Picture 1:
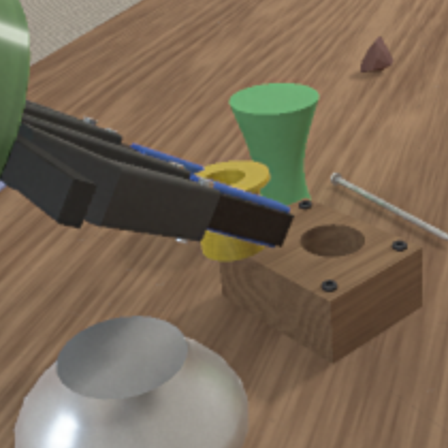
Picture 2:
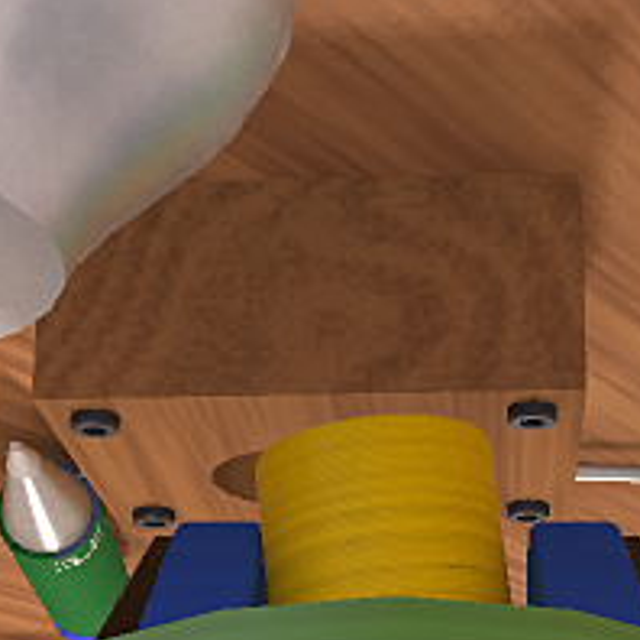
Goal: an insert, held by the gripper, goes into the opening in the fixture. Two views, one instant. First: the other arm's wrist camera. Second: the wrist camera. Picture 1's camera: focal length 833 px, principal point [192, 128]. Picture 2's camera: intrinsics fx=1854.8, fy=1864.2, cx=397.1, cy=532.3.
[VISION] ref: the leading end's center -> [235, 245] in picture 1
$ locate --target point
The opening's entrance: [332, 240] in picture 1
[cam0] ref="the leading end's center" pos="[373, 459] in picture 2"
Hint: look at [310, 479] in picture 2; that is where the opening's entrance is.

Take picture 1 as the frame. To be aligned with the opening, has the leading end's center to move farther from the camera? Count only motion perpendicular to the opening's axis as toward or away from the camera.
Yes
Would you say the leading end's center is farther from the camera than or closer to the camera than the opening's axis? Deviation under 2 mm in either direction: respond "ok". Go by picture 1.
Closer
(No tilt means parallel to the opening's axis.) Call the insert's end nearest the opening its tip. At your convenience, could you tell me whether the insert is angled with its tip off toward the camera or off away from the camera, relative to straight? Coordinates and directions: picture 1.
Toward
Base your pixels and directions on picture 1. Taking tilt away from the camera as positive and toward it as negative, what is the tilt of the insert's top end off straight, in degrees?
+4°
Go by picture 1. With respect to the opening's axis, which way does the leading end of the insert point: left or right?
Right
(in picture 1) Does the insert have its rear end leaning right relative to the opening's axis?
No
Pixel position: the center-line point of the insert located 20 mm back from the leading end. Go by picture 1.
[225, 191]
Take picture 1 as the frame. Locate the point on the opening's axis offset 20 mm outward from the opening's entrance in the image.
[330, 190]
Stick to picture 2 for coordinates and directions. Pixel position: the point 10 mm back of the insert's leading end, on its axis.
[384, 557]
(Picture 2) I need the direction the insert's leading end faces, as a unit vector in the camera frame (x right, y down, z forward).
[-0.11, -0.95, 0.31]
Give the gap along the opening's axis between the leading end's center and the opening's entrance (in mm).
9.7 mm
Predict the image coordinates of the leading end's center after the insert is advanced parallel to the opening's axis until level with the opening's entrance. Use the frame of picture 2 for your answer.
[373, 365]
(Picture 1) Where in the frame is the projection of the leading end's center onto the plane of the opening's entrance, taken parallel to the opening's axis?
[237, 269]
